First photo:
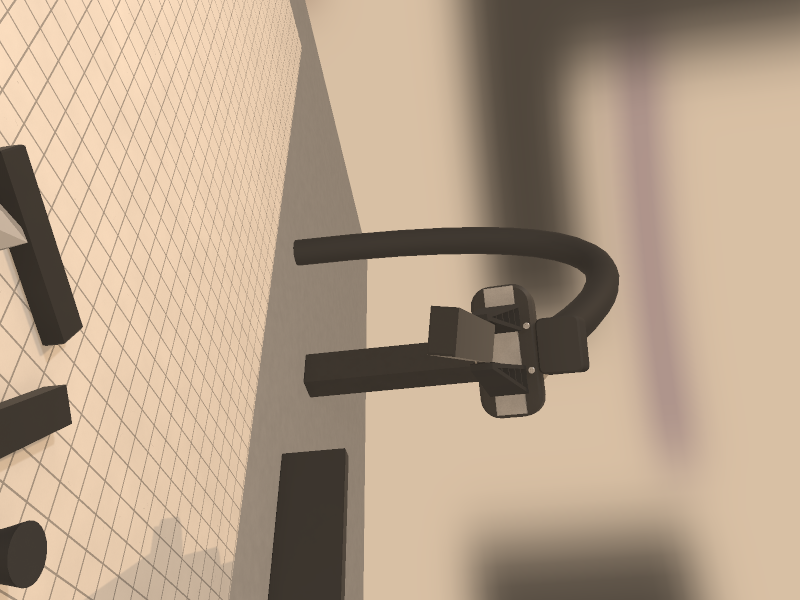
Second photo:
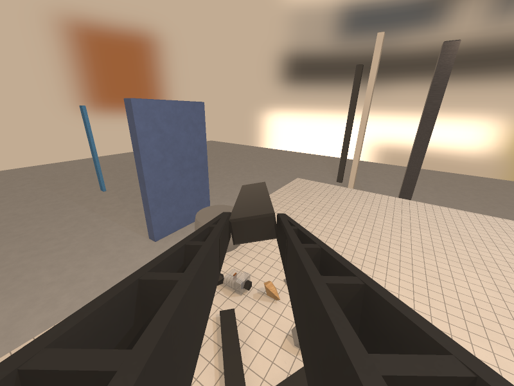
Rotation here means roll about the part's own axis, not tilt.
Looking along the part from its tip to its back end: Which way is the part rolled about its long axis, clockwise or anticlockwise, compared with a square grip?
clockwise
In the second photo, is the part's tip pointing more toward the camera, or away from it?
away
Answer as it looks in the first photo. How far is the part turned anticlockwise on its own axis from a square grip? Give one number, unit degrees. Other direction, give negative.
-11
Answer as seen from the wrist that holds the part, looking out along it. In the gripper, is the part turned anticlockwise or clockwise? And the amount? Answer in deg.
anticlockwise, 11 deg
